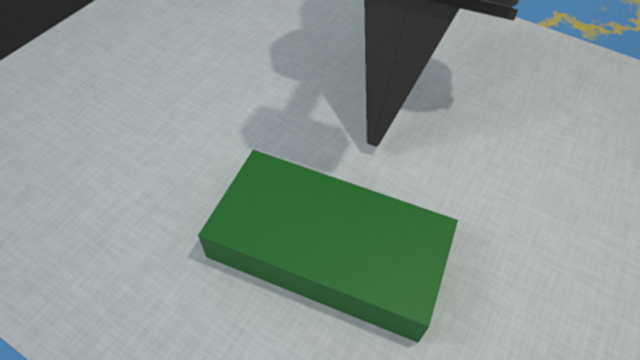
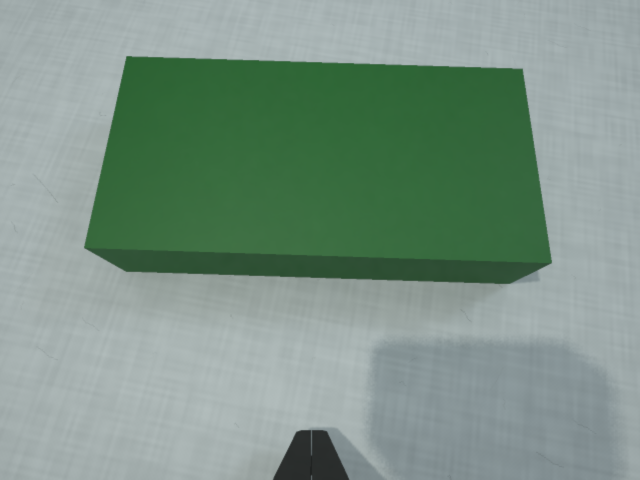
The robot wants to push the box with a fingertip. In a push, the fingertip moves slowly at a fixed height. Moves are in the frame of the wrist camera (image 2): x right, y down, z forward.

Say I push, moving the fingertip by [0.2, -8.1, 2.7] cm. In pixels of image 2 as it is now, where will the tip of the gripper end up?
[319, 162]

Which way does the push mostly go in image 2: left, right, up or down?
up

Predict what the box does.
It slides along with almost no turn.

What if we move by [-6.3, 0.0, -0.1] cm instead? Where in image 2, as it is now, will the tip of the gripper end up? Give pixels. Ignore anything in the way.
[80, 440]

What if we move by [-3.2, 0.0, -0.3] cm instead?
[192, 444]
